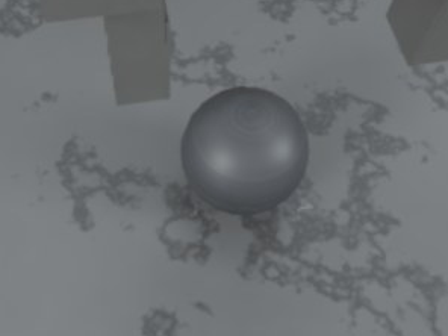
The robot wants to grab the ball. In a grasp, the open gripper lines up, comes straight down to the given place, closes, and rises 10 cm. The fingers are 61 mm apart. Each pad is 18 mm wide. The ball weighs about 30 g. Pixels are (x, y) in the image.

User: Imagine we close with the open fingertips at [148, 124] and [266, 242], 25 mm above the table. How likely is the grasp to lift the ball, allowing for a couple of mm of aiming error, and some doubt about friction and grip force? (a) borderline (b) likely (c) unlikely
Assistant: a
